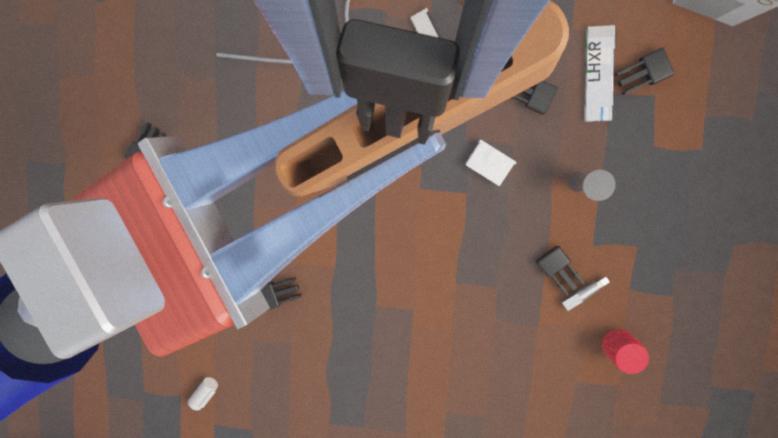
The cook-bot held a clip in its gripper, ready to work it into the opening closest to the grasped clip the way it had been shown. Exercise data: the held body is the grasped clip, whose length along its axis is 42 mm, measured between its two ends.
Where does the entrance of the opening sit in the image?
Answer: (385, 120)
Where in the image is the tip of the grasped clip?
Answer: (396, 125)
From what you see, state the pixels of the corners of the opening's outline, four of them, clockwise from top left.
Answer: (349, 124), (410, 88), (423, 115), (361, 149)
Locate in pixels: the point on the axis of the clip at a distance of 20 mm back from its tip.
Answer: (397, 96)
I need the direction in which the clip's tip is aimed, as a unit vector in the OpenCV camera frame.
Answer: [0.00, 0.18, 0.98]
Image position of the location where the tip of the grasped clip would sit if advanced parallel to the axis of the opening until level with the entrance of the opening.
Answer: (402, 125)
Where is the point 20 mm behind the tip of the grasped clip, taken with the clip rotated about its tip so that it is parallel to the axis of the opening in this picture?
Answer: (375, 126)
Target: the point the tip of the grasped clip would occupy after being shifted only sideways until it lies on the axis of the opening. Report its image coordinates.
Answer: (378, 120)
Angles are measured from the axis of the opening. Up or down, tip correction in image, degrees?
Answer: Up 22.5°
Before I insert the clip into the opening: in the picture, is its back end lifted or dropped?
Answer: Lifted
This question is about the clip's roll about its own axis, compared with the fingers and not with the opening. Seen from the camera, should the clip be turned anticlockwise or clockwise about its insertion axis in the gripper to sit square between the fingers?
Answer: Anticlockwise
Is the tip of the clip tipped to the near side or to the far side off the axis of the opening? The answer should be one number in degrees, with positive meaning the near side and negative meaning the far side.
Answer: -16.6
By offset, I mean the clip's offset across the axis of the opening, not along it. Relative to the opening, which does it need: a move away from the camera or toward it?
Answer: away
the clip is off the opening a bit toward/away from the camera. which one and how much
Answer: toward, 5.5 mm
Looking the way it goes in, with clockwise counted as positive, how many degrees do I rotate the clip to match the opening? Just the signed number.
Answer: -38.7
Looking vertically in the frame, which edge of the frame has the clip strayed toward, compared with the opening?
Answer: The bottom edge
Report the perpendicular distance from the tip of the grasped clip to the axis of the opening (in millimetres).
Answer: 5.8
